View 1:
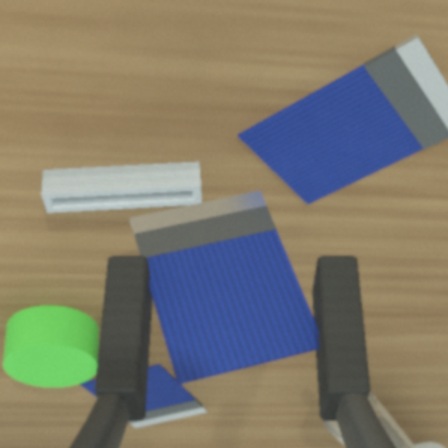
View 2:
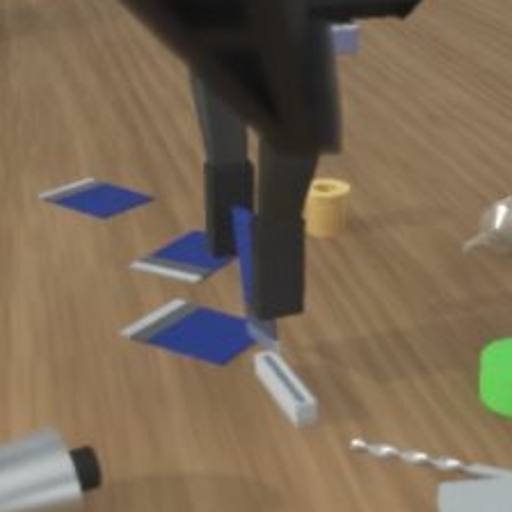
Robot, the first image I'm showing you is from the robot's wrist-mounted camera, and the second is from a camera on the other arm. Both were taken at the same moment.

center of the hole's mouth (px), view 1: (123, 199)
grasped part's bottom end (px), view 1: (195, 205)
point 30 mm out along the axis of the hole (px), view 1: (122, 331)
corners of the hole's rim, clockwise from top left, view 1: (51, 199), (193, 191), (193, 199), (53, 207)
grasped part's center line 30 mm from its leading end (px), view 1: (241, 332)
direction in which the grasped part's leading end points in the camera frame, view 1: [-0.29, -0.81, 0.51]
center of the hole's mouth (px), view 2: (284, 376)
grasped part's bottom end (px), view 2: (263, 344)
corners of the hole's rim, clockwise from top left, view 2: (262, 355), (270, 353), (308, 400), (299, 402)
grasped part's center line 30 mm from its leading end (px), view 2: (249, 235)
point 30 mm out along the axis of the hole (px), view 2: (281, 272)
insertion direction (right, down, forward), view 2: [-0.02, 0.90, 0.43]
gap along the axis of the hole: 3.0 mm
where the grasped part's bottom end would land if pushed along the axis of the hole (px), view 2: (264, 353)
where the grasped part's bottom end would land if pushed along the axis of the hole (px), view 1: (195, 193)
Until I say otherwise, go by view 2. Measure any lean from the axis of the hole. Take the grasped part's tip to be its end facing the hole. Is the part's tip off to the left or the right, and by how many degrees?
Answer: The right, 5.4°
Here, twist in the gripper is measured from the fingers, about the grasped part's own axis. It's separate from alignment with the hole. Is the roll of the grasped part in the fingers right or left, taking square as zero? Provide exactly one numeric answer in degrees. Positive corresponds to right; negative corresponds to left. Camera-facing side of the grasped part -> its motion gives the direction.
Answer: -1.6
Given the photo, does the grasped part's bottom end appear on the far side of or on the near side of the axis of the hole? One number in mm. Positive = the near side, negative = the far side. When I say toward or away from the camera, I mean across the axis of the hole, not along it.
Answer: -13.2
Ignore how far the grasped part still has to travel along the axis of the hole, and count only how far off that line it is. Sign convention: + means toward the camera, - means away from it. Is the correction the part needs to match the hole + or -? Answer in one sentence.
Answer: The correction is +.
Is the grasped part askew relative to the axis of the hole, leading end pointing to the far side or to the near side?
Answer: near side
